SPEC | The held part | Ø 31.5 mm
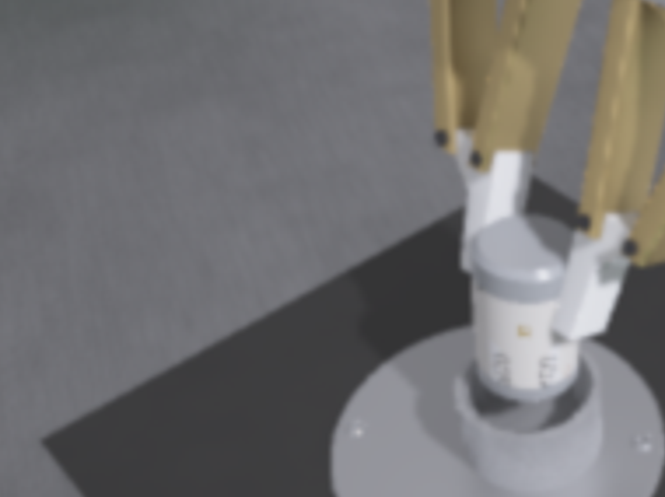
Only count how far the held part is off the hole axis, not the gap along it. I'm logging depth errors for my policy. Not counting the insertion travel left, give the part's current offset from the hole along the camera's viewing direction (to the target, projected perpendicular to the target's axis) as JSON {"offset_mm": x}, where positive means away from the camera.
{"offset_mm": 2.4}

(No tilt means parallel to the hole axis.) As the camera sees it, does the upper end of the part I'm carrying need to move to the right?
No

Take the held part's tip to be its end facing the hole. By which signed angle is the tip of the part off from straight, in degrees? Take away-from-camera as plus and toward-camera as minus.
-4°
